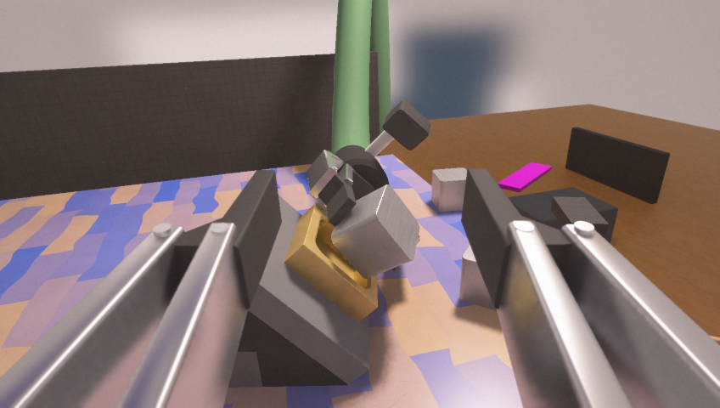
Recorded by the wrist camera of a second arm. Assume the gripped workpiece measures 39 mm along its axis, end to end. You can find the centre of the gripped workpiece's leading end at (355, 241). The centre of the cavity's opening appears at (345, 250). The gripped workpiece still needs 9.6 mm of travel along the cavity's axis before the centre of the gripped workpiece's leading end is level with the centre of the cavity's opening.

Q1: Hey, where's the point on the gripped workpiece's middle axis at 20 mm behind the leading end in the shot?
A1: (377, 231)

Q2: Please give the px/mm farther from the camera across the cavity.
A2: 0.5

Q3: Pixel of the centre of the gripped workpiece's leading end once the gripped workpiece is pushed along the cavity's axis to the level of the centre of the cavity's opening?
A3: (346, 249)

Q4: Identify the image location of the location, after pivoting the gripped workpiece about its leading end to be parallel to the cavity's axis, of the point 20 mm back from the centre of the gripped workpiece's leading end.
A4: (375, 224)

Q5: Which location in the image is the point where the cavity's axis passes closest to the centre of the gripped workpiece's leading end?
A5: (354, 242)

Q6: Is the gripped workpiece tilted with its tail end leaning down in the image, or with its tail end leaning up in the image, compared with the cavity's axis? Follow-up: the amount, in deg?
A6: 14 degrees down

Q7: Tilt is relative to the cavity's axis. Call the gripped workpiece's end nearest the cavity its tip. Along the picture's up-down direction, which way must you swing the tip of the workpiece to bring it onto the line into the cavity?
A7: Downward

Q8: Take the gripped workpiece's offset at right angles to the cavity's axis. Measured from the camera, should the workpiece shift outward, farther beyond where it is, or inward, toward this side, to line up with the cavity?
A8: Inward

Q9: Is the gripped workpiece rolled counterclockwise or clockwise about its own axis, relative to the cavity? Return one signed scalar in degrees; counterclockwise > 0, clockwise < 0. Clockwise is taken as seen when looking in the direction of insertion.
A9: 0

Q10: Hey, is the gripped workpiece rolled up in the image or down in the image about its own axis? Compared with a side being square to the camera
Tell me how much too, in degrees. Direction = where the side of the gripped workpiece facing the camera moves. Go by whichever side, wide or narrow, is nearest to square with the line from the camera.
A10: 27 degrees down

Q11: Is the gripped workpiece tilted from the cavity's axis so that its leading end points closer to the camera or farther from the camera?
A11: farther

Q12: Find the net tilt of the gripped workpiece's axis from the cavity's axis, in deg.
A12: 19
